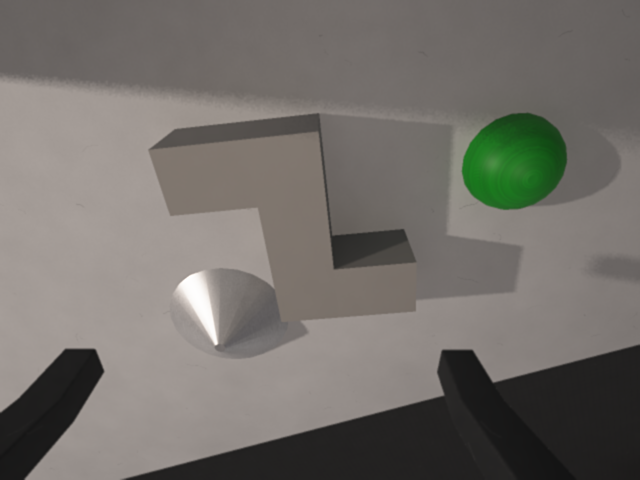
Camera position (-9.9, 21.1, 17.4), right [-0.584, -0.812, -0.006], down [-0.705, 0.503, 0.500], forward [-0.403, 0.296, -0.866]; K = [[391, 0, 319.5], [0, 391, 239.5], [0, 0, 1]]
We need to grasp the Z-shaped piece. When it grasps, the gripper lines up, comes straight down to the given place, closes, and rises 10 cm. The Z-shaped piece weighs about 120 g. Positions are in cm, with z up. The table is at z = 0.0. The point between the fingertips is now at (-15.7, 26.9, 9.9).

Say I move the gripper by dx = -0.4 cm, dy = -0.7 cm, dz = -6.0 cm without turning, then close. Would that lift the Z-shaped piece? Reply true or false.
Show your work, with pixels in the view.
Open fingertips: (193, 245) and (420, 245)
Their height above the table: 4.0 cm
Way in: clear.
Between the pads: nothing. They close 0.9 cm short of it.
Answer: false

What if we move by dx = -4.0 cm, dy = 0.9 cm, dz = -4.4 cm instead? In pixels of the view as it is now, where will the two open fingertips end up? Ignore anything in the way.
(217, 344) and (437, 345)

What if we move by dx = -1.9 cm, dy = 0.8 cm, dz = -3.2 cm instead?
(172, 333) and (422, 334)
